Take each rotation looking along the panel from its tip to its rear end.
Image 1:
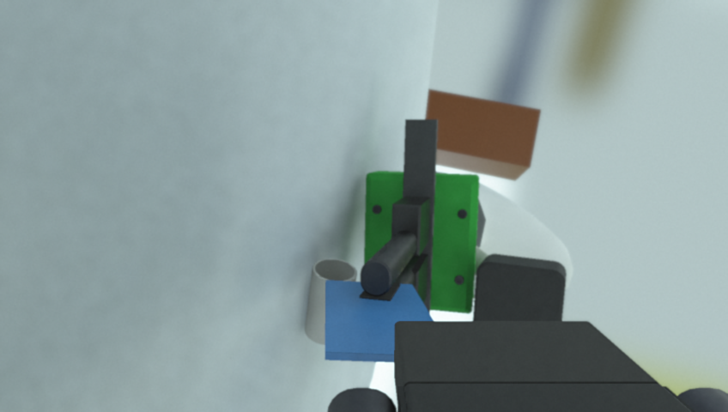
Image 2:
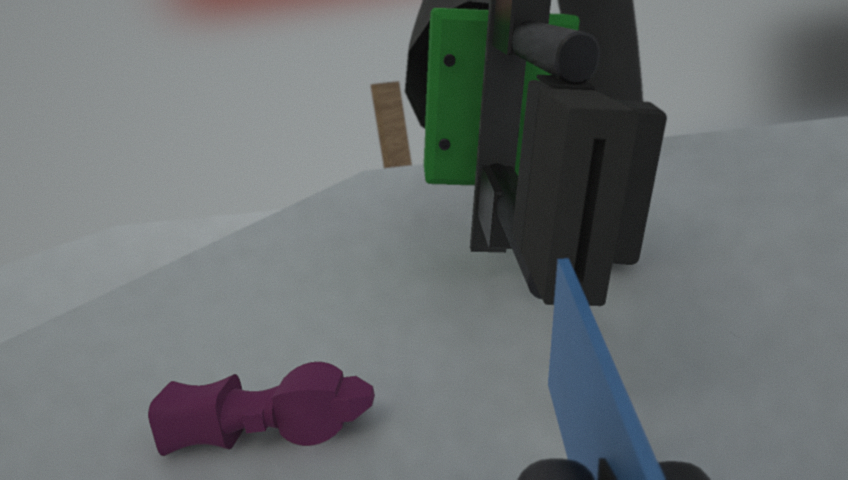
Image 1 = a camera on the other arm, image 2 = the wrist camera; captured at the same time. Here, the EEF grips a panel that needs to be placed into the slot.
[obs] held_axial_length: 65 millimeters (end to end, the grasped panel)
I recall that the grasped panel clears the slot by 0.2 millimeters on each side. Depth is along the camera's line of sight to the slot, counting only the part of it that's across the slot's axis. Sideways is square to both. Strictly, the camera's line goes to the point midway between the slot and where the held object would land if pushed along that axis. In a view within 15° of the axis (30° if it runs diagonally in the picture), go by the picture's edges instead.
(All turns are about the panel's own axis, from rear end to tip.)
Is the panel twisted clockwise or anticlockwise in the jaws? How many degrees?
Clockwise, 3°
